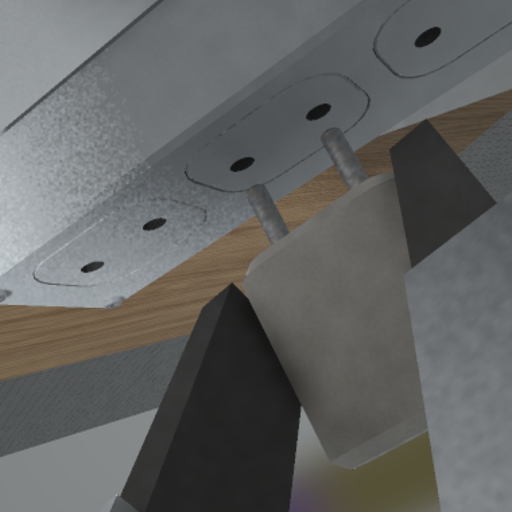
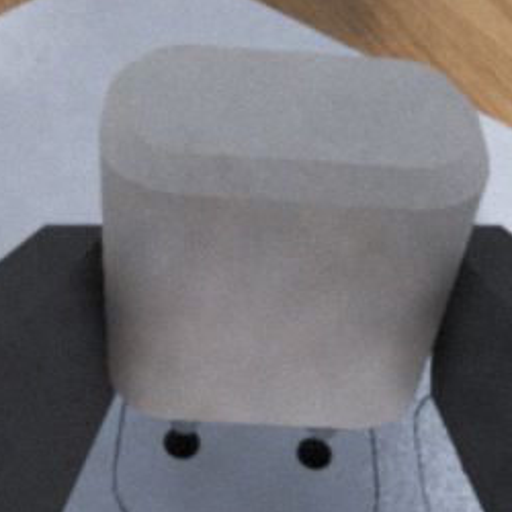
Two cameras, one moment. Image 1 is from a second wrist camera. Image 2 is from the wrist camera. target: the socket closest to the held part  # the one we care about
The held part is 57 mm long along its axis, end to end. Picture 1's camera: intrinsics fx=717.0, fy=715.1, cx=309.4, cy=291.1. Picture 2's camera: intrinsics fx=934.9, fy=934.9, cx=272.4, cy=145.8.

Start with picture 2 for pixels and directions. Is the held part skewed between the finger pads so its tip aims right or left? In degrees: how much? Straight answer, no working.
5 degrees left
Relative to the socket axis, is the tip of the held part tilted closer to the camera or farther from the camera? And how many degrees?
1 degree farther
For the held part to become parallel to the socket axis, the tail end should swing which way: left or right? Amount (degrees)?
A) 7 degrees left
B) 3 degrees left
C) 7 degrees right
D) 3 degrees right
D
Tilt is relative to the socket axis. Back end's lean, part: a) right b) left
b
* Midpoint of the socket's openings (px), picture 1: (279, 138)
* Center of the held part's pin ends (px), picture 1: (291, 161)
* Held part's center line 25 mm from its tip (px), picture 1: (350, 269)
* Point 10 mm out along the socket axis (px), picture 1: (299, 181)
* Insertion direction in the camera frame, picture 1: [-0.41, -0.88, 0.24]
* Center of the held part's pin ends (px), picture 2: (253, 424)
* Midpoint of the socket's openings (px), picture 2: (248, 448)
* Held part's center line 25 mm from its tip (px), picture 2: (269, 310)
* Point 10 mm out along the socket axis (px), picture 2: (258, 408)
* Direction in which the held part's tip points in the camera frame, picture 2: [-0.09, 0.75, 0.65]
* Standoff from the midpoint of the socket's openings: 5.2 mm
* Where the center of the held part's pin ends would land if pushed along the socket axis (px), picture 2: (248, 445)
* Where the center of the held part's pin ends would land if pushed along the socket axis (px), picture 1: (280, 139)
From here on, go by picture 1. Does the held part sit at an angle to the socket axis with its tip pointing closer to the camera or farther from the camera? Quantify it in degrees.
1 degree farther
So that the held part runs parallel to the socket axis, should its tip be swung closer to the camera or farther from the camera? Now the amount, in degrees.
1 degree closer
